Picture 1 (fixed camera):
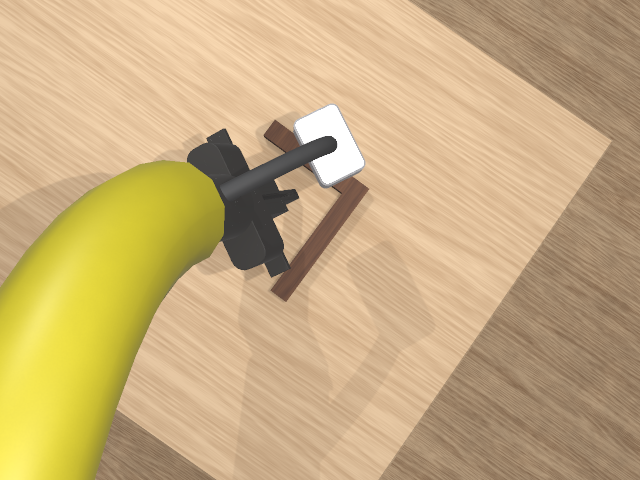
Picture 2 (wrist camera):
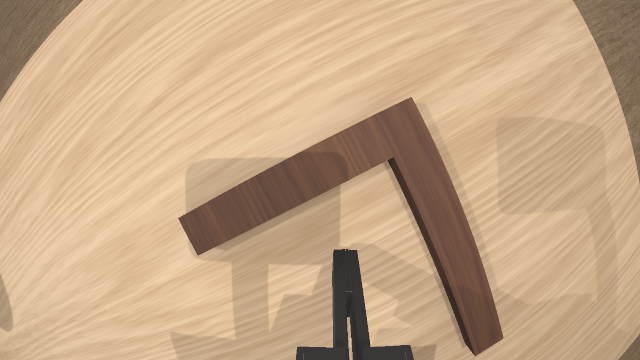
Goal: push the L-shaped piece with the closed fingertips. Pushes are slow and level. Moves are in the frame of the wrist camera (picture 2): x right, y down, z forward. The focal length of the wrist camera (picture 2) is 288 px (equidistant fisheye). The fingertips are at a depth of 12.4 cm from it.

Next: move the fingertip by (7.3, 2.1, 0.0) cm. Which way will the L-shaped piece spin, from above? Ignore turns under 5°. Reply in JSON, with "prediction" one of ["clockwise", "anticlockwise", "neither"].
{"prediction": "anticlockwise"}

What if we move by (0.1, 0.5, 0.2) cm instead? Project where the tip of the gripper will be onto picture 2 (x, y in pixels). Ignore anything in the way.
(346, 270)

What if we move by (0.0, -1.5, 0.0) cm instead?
(344, 229)
